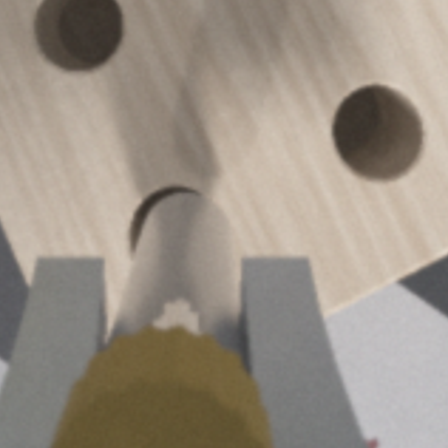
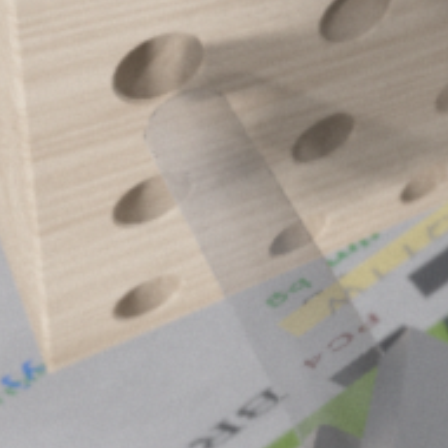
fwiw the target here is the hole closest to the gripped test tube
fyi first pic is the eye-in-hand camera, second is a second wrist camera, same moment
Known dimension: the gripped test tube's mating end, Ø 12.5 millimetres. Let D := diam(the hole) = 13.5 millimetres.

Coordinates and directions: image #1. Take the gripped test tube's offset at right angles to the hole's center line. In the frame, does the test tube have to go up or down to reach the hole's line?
It has to go down in the frame.

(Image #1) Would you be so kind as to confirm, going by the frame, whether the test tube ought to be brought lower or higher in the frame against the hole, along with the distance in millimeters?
Lower, 1.0 mm

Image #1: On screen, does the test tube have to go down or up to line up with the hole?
Down

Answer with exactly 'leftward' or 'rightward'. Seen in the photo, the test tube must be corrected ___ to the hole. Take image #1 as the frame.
leftward

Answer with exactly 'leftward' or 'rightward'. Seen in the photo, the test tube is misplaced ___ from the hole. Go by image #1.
rightward

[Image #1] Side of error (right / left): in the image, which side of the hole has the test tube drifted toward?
Right

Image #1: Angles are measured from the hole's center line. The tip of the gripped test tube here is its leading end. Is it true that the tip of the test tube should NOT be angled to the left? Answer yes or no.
no
